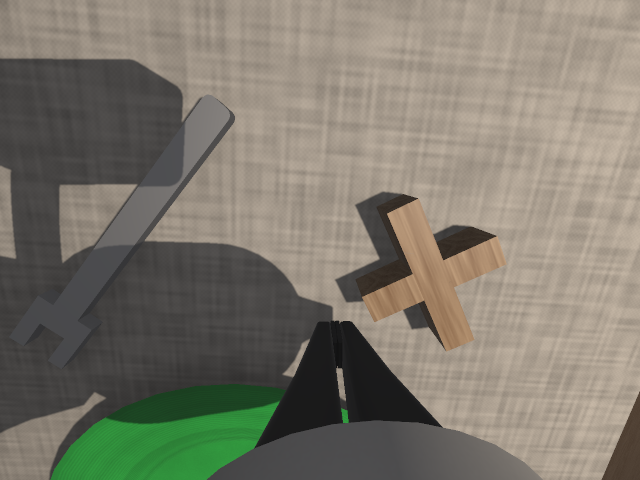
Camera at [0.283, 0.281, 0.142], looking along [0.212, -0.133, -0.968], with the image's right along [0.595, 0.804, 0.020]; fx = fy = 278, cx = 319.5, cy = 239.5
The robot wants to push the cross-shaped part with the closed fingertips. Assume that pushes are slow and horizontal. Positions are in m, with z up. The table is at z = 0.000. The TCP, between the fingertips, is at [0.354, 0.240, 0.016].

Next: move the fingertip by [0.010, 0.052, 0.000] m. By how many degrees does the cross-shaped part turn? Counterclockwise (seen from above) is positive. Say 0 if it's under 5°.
18

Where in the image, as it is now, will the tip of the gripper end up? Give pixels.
[430, 290]
